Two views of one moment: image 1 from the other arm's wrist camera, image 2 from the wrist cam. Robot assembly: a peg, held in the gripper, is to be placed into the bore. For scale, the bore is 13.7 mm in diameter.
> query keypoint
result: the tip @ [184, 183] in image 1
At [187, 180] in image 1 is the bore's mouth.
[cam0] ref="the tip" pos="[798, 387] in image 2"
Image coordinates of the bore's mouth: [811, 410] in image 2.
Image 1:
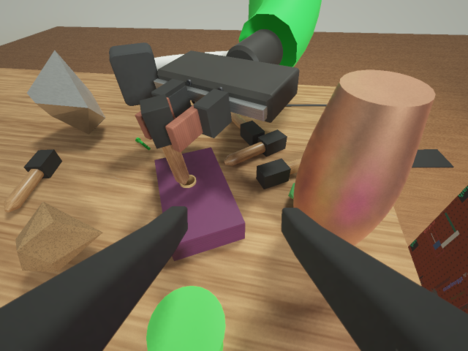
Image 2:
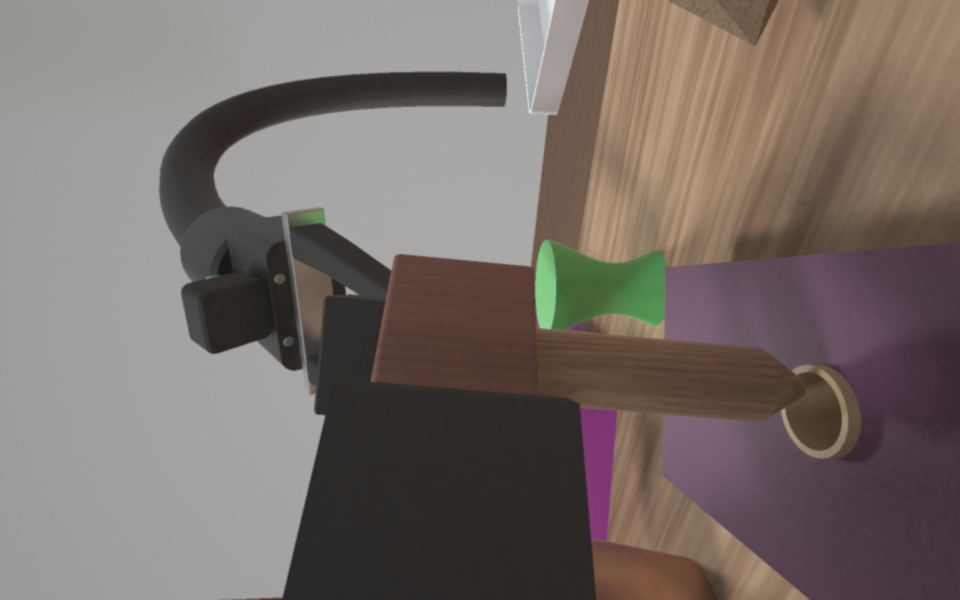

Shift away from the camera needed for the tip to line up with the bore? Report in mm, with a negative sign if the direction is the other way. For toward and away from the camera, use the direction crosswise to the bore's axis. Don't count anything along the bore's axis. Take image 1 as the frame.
3
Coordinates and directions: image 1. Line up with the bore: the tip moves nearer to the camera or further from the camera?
further
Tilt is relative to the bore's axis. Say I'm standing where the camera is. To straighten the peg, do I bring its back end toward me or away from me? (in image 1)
Away
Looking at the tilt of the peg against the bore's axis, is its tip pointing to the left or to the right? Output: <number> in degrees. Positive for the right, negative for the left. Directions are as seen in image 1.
5
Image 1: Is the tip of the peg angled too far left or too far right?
Too far right
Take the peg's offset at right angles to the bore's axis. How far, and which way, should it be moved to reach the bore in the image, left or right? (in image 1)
3 mm right
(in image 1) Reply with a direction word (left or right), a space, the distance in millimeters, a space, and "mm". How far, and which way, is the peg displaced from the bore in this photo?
left 3 mm
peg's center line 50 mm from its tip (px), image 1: [168, 142]
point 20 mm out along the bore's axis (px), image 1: [184, 164]
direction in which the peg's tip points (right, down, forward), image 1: [0.10, 0.67, 0.73]
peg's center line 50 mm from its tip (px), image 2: [528, 364]
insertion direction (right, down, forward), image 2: [1.00, 0.01, 0.07]
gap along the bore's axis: 0 mm
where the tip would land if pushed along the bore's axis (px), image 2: [799, 387]
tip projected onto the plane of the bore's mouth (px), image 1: [184, 183]
